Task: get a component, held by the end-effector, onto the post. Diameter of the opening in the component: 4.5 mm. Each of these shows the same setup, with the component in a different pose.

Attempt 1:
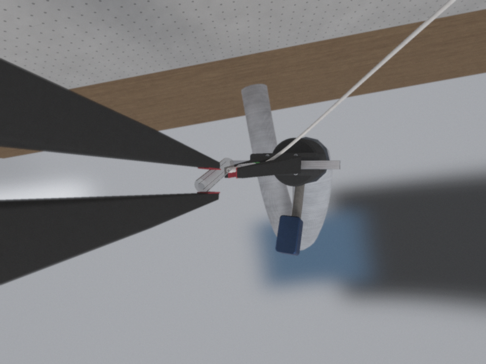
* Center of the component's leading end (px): [228, 163]
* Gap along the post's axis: 3.6 mm

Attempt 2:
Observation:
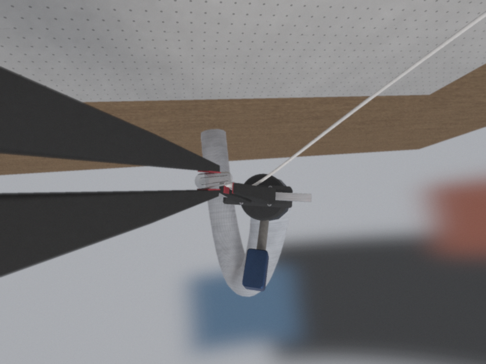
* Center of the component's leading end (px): [226, 178]
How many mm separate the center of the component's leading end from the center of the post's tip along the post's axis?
Hard to tell at this size: roughly 0 to 12 mm. A closer look would help.

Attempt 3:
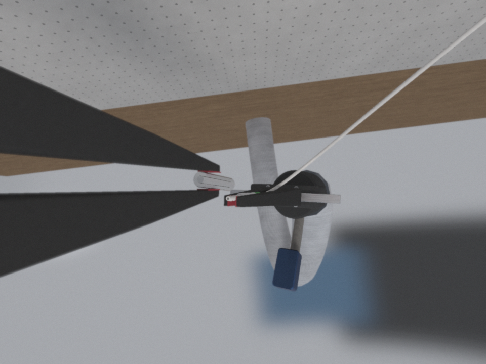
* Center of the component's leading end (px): [229, 184]
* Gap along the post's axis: 1.4 mm

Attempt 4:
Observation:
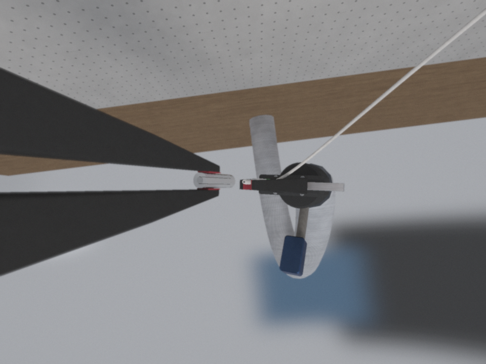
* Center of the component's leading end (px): [229, 181]
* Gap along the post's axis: 25.1 mm

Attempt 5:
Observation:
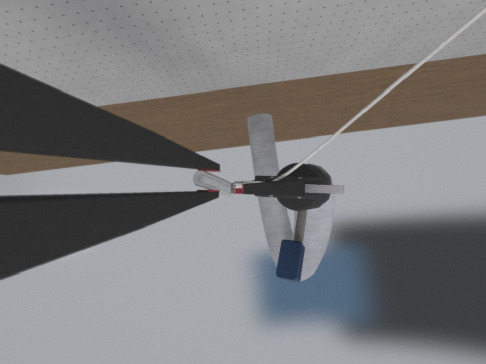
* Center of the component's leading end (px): [230, 189]
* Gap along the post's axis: 7.0 mm

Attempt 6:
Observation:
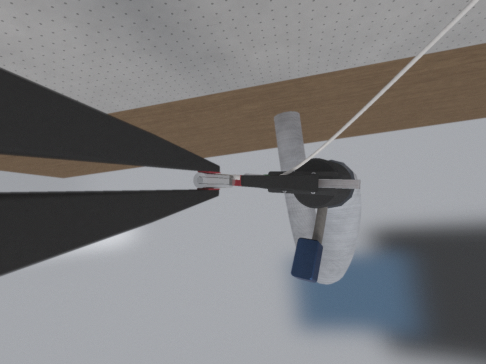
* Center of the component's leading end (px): [229, 181]
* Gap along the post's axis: 2.4 mm
